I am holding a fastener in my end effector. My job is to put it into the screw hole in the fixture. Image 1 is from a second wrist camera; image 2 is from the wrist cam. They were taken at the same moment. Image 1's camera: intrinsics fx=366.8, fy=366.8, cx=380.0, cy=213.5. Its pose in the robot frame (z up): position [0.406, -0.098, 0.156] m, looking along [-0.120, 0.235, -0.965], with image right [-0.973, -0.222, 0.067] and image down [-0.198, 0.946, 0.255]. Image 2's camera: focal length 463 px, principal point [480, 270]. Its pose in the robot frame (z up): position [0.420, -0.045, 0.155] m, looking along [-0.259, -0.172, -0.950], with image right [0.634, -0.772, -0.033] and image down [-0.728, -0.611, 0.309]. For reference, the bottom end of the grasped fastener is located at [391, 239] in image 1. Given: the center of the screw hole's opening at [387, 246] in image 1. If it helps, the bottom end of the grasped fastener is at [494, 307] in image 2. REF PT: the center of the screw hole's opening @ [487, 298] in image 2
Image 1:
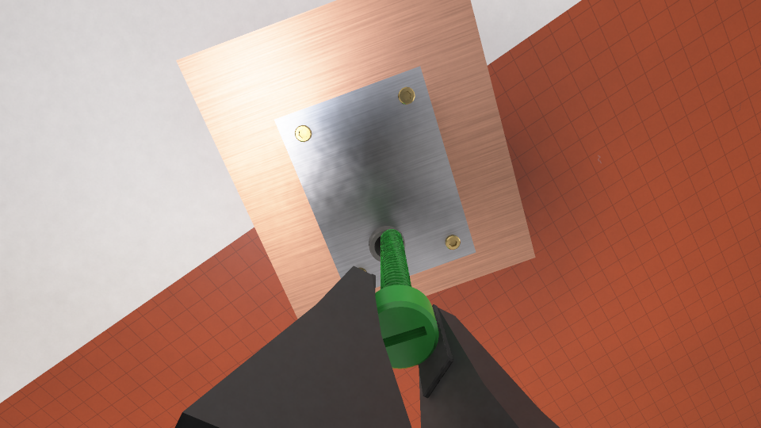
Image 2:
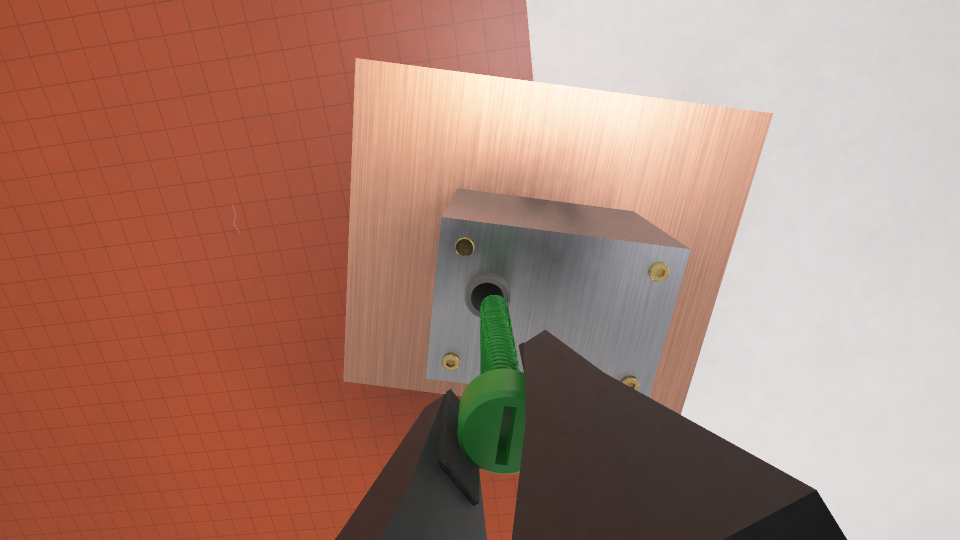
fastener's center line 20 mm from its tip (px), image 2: [497, 346]

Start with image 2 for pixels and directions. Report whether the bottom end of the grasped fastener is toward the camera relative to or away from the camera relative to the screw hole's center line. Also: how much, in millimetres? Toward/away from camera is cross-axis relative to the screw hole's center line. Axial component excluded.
away, 1.9 mm
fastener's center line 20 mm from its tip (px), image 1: [394, 268]

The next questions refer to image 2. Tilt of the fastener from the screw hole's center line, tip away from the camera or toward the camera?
away

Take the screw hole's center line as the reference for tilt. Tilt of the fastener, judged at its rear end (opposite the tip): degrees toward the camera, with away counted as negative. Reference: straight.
3°
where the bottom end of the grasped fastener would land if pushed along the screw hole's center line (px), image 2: [494, 306]
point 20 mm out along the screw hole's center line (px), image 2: [485, 341]
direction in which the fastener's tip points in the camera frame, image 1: [0.00, -0.25, 0.97]

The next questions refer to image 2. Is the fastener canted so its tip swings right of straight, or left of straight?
Left
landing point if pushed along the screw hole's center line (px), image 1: [391, 238]

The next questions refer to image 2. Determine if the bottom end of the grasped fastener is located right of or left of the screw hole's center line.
right

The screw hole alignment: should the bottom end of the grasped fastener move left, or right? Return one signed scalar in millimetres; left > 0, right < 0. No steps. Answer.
1.5
